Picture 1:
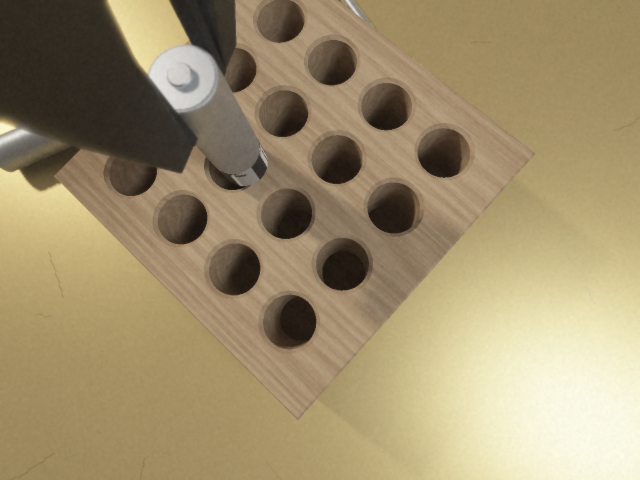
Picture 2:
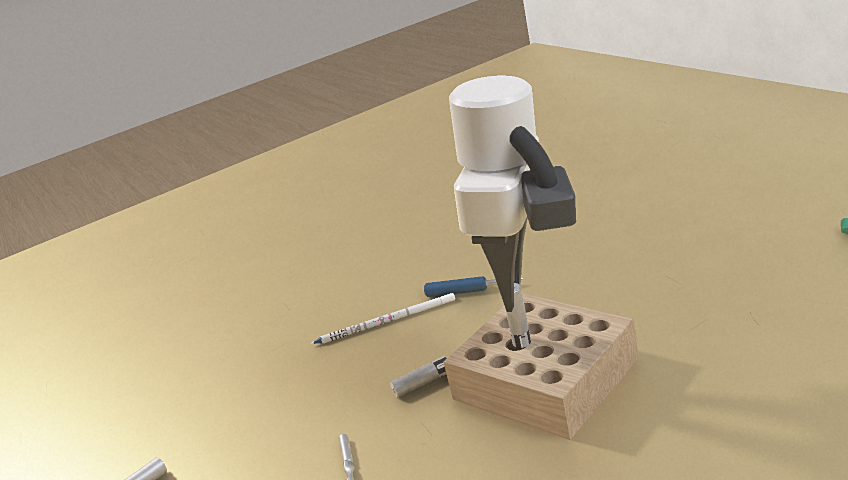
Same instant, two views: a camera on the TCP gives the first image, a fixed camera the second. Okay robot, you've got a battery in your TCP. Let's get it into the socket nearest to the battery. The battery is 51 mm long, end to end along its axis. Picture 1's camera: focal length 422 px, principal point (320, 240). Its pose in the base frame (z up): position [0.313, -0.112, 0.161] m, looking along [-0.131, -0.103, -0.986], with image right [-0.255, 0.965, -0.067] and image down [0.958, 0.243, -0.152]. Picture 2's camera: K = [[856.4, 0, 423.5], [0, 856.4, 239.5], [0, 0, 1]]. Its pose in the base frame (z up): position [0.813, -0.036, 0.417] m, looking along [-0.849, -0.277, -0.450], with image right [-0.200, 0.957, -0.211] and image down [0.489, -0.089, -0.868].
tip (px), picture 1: (245, 163)
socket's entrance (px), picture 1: (232, 164)
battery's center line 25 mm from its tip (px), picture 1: (220, 130)
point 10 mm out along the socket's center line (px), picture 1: (223, 153)
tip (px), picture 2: (521, 342)
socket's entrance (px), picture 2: (516, 343)
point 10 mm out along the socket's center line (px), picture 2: (514, 333)
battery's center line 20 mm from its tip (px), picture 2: (517, 321)
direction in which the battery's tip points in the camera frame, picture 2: [0.21, 0.87, 0.45]
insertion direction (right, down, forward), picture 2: [0.21, 0.87, 0.45]
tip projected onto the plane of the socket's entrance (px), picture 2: (521, 342)
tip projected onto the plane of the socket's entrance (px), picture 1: (245, 164)

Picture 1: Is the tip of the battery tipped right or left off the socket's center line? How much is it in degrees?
0°

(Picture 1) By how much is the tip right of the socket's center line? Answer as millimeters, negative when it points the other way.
3.9

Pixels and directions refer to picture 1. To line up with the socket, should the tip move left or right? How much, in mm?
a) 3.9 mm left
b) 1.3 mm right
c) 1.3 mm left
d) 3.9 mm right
a

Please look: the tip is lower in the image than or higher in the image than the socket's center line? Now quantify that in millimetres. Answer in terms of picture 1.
0.1 mm higher
